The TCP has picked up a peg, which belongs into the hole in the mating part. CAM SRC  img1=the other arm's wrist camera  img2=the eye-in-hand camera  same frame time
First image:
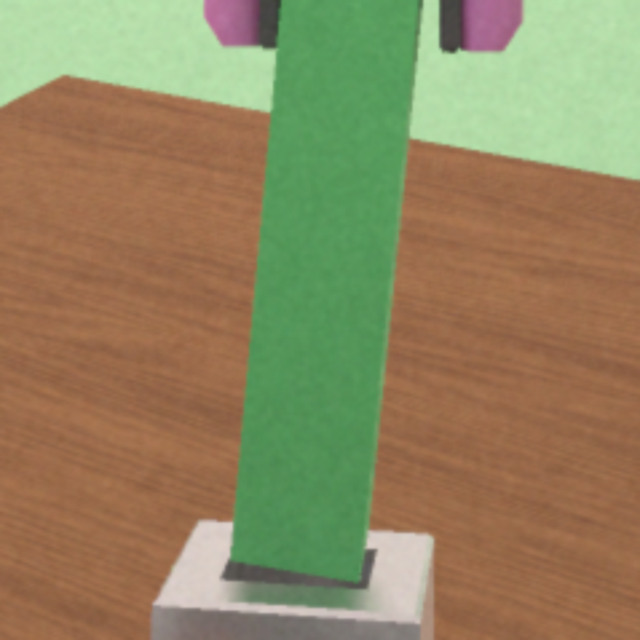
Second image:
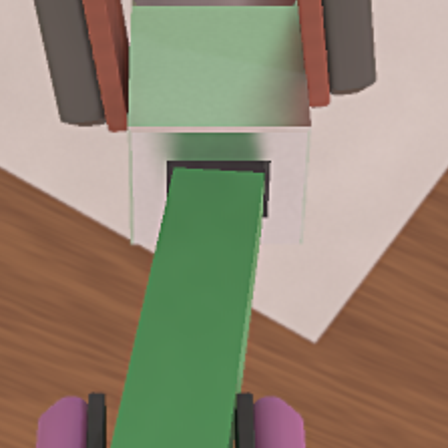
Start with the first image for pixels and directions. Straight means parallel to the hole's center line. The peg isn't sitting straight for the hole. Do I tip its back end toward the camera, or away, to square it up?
Away
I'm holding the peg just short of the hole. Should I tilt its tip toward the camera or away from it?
Toward the camera.
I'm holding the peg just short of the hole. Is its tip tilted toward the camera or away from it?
Away from the camera.
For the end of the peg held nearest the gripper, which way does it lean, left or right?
right
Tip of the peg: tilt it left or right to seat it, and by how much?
Right by 4.8°
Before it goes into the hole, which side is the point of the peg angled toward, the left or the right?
It's angled toward the left.
